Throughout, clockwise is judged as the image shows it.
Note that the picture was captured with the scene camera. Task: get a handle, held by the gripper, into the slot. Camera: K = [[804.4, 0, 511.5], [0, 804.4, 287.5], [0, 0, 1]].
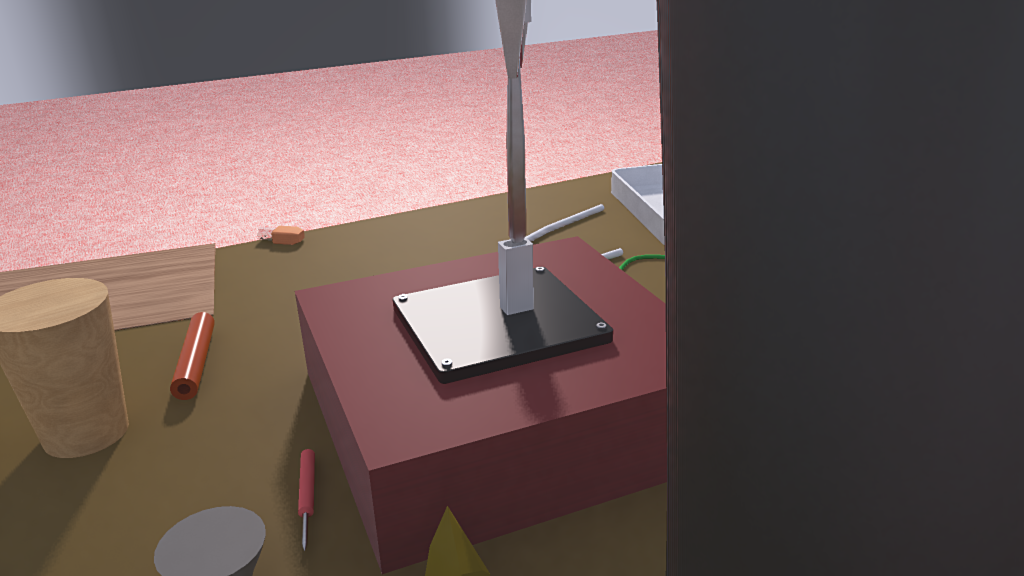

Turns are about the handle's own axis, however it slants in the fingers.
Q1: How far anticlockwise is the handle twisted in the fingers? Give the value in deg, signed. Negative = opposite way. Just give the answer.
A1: 31
